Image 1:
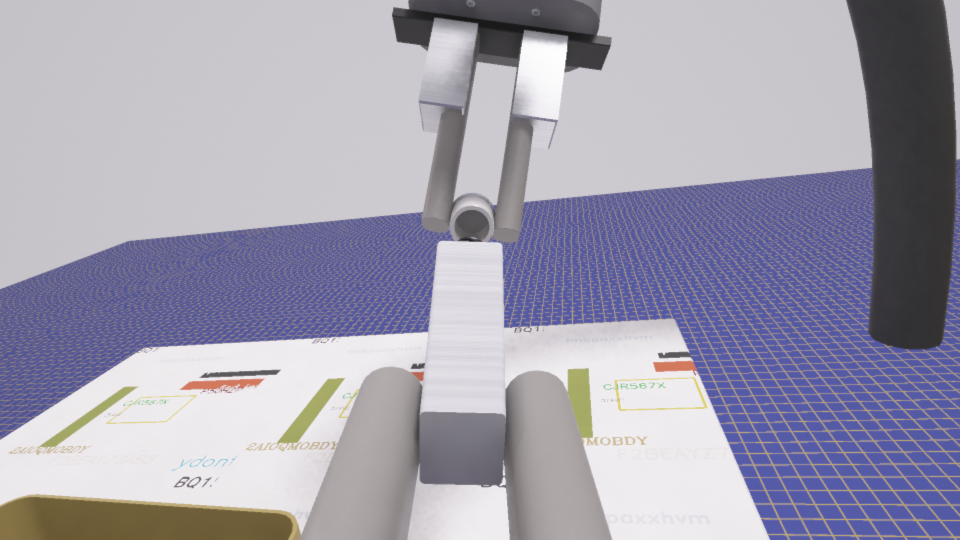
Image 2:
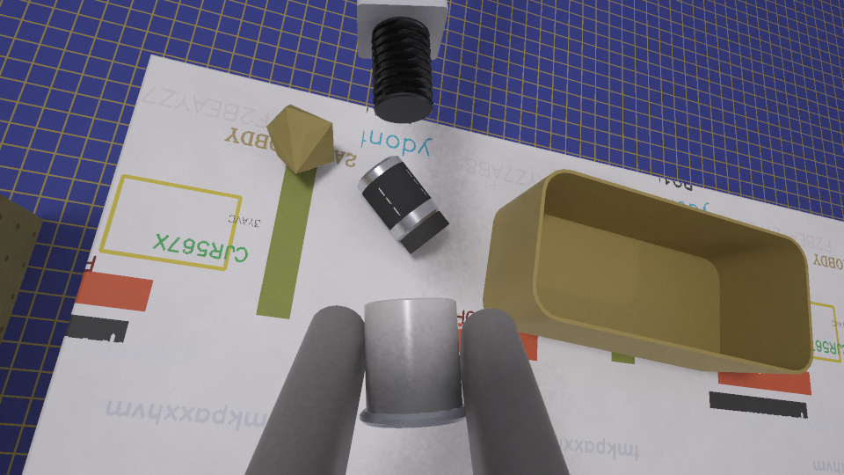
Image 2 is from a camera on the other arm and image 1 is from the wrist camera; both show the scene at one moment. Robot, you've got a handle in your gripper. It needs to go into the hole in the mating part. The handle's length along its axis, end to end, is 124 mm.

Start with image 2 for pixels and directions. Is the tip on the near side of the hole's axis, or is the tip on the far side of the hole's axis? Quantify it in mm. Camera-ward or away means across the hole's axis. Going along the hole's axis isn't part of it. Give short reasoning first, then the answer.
Image 2: tip at (403,110), hole at (410,302)
Image 1: tip at (470,255), hole at (471,227)
Let g be the gap along the axis, d the offset away from image 2's camera, and s the offset to the right in image 2
s ≈ 0.3 mm
In image 2 it looks 49.1 mm out along the axis: 1.0 g - 0.09 d = 49.1
In image 1 it looks 11.1 mm out along the axis: 0.23 g + 0.97 d - 0.08 s = 11.1
Solving: g = 49.1 mm, d = -0.2 mm
Answer: Near side, 0.2 mm
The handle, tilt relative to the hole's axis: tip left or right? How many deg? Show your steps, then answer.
Tip at (403,110)
30 mm back along its center line: (399,10)
If it were straight, that would be at (399,10)
The difference has a component of 0.0 px right
At about 3.67 px/mm, that's 0.0 / 3.67 = 0.0 mm
Its back end leans asin(0.0 / 30) = 0° that way
Answer: 0°
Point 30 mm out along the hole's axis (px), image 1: (471,243)
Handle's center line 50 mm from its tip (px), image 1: (468,300)
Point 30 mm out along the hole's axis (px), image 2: (405,181)
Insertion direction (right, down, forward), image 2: [0.05, 0.97, -0.22]
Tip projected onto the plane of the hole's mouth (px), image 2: (411,302)
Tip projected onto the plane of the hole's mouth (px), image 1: (471,226)
